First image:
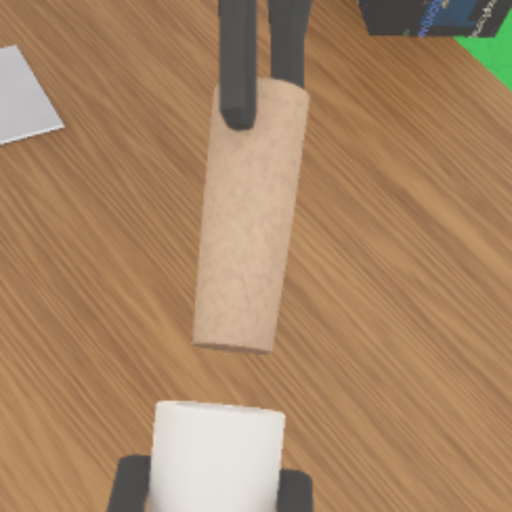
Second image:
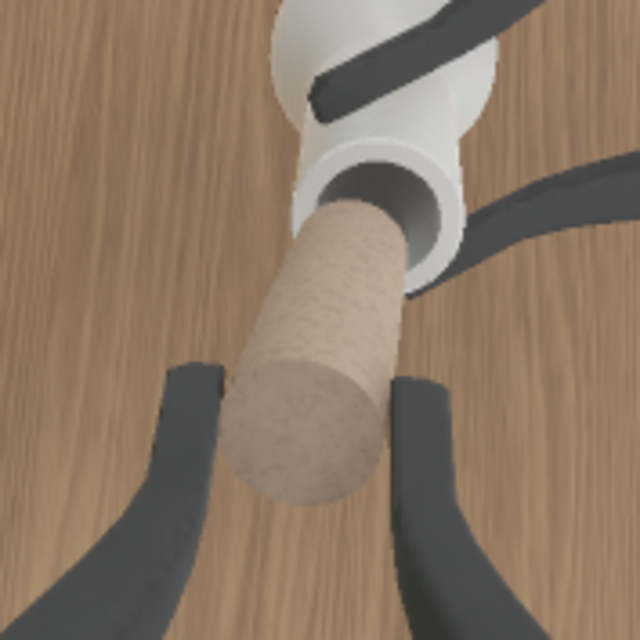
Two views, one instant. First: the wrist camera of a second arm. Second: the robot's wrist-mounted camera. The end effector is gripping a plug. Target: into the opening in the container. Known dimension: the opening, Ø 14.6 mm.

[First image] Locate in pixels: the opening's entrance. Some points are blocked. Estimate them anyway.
(220, 407)

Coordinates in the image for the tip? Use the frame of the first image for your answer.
(231, 348)

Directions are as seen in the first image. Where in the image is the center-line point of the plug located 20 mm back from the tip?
(246, 221)

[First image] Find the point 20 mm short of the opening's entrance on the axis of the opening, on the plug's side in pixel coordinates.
(232, 276)

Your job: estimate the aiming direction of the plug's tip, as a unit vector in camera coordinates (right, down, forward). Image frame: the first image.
[-0.12, 0.99, 0.00]

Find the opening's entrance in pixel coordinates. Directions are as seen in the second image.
(377, 220)

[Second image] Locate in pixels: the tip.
(350, 252)

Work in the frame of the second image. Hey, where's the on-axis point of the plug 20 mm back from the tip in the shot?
(327, 334)

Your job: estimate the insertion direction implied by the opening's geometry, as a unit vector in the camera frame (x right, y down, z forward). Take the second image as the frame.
[0.11, -0.41, 0.91]

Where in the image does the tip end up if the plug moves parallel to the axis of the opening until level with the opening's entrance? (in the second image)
(352, 220)

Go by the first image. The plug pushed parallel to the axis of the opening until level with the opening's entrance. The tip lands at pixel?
(226, 407)

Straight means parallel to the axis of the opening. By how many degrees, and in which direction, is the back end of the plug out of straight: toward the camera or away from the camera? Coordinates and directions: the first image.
5°, away from the camera

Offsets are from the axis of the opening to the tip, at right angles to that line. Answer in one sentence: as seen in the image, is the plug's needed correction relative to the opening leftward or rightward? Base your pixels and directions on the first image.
Its needed correction is leftward.

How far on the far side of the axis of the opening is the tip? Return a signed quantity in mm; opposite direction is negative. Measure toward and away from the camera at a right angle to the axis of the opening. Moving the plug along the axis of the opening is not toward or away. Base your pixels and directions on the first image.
2.6

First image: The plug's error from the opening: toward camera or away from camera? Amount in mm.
Away from camera, 2.6 mm.

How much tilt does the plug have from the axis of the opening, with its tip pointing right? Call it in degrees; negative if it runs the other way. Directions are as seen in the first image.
-1

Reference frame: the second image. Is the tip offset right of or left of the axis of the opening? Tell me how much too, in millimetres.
left, 2.8 mm

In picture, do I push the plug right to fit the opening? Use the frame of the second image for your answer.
Yes
